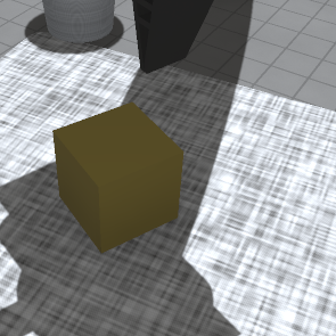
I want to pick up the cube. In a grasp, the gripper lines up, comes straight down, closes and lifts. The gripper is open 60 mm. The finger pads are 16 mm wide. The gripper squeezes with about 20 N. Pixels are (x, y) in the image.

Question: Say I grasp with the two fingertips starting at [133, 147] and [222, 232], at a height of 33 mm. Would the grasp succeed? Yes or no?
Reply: No
